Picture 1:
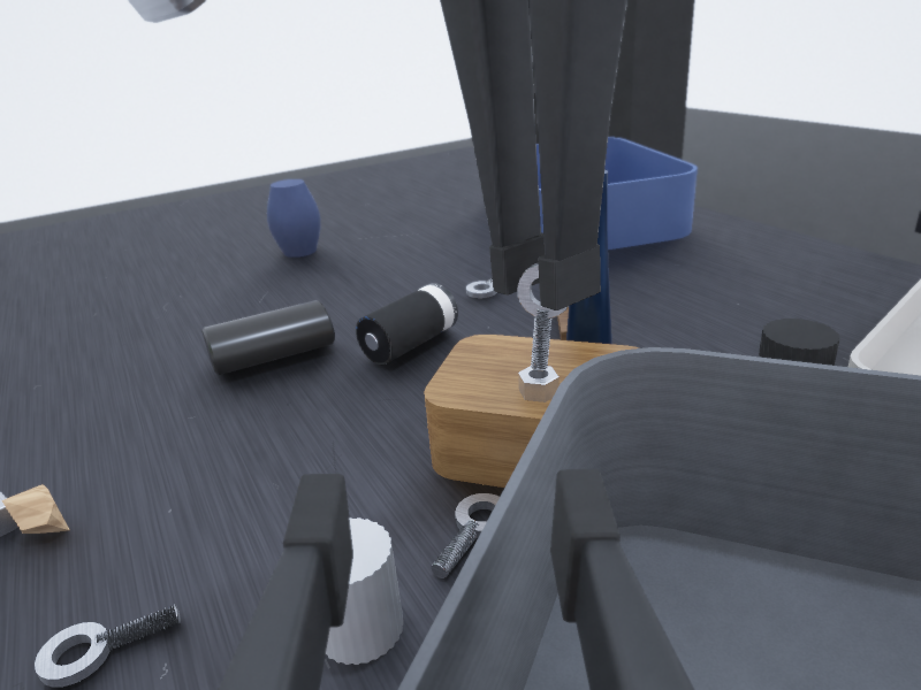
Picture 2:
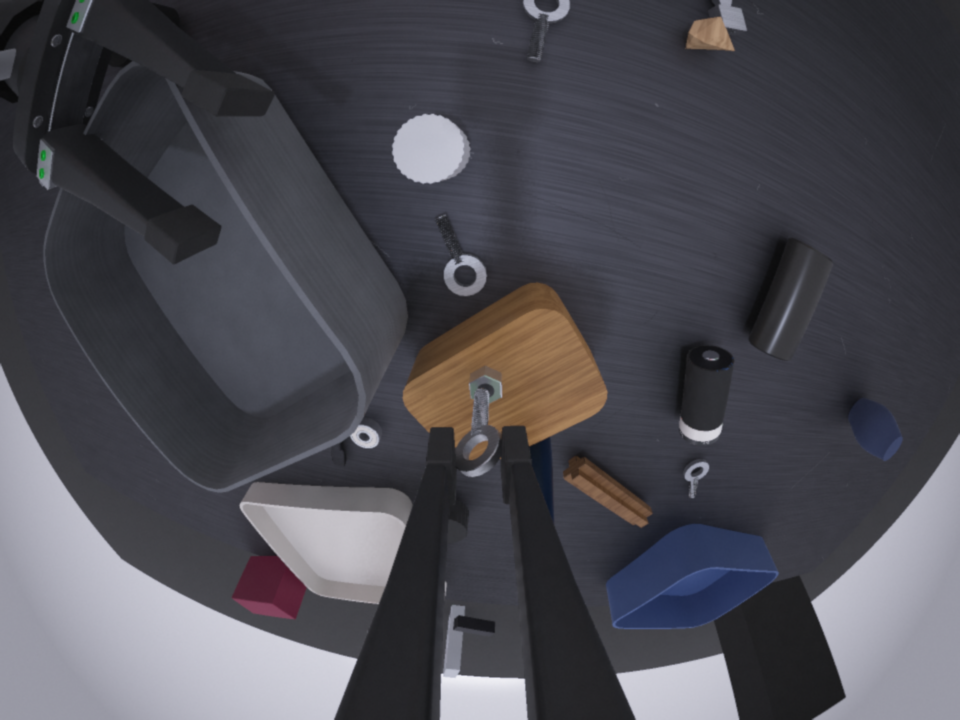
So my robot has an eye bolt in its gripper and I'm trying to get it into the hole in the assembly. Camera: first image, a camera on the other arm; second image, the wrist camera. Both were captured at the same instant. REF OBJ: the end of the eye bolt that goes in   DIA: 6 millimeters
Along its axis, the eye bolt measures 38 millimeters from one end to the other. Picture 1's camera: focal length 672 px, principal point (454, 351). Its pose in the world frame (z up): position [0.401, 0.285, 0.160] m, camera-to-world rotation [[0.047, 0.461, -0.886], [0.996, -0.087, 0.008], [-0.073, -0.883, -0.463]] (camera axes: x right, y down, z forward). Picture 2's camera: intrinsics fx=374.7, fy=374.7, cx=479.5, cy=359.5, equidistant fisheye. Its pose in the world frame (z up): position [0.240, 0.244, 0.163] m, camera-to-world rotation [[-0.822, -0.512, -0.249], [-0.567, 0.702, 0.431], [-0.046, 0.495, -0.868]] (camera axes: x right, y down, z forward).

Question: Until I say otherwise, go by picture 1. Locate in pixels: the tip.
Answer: (539, 367)
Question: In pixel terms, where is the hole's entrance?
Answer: (538, 373)
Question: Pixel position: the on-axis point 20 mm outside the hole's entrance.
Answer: (537, 322)
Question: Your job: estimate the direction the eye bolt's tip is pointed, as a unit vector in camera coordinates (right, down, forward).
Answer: [-0.02, 0.92, 0.40]
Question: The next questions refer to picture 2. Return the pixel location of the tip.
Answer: (481, 393)
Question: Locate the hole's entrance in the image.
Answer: (485, 391)
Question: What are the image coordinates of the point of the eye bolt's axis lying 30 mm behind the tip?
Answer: (478, 453)
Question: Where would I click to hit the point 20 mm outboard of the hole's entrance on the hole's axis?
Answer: (483, 422)
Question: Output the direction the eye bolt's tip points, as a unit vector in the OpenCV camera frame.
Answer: [0.04, -0.60, 0.80]
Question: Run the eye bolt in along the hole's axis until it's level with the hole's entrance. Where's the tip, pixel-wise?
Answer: (482, 388)
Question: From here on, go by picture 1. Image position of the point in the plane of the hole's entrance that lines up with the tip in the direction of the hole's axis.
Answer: (539, 376)
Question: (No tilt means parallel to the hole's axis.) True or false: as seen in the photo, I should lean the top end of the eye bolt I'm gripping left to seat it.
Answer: True
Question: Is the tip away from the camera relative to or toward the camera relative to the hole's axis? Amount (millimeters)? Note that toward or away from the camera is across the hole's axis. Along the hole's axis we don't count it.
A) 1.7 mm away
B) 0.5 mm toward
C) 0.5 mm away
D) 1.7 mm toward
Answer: D
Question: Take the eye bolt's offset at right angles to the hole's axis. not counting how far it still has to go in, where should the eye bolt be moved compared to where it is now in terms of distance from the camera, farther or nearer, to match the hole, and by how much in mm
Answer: farther, 1.7 mm
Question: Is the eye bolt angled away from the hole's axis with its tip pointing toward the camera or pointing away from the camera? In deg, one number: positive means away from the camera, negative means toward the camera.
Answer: -5
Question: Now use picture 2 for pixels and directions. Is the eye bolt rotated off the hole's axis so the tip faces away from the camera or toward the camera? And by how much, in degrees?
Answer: toward, 7°
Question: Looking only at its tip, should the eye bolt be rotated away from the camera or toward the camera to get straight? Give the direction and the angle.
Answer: Away from the camera, 7°
